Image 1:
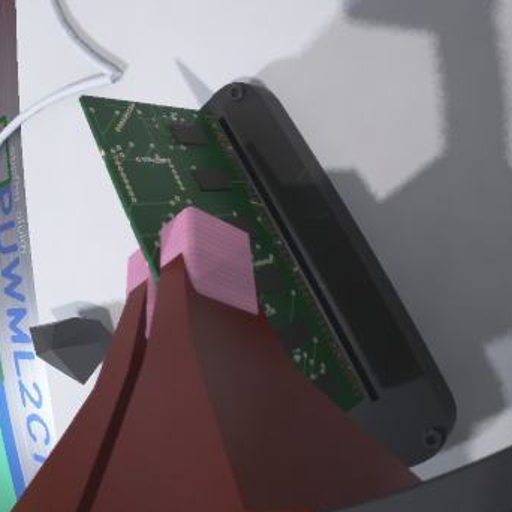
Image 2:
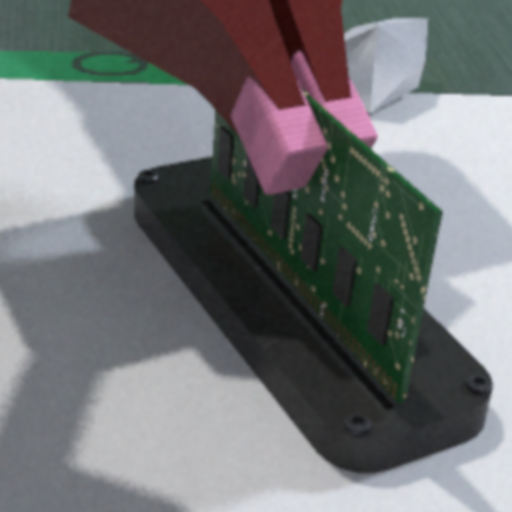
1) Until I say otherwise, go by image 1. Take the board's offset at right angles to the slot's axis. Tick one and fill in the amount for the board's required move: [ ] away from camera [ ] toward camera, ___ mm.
Toward camera, 1.6 mm
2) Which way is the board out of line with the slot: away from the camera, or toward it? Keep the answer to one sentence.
It is out of line away from the camera.
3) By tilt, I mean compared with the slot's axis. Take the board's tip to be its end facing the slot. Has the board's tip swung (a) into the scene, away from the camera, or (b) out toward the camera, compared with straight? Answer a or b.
b
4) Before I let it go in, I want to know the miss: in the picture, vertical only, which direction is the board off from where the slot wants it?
Up
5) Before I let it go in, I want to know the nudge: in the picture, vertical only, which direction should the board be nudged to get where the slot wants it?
Down
